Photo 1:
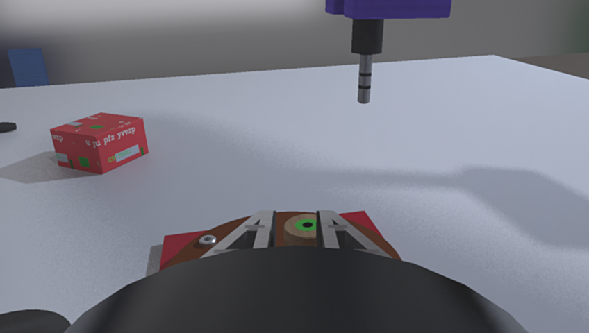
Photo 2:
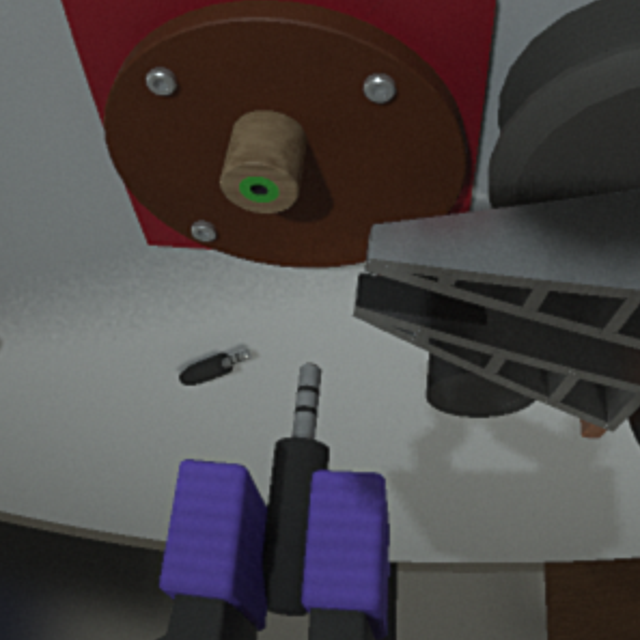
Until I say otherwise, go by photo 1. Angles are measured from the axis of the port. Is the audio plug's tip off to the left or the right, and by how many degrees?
The left, 2°
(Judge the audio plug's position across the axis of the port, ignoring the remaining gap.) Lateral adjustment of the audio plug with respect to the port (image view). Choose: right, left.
Left
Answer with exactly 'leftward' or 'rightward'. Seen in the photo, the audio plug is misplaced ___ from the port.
rightward
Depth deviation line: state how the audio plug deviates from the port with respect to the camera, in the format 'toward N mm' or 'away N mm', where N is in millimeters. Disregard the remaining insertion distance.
toward 12.9 mm
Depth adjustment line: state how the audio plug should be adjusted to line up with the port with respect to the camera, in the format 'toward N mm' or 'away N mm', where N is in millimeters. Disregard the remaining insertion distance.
away 12.9 mm
